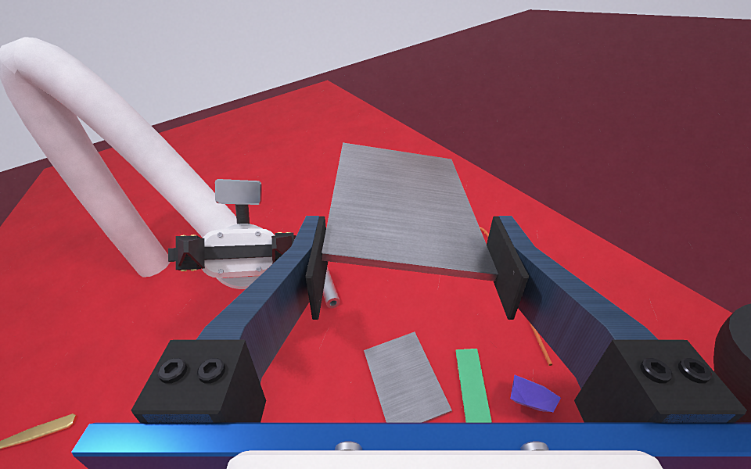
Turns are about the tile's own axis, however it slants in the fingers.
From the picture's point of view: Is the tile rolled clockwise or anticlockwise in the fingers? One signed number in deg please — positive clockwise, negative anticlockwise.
9
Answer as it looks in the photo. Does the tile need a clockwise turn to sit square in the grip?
No
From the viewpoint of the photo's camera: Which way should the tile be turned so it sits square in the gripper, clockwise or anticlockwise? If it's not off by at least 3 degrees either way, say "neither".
Anticlockwise
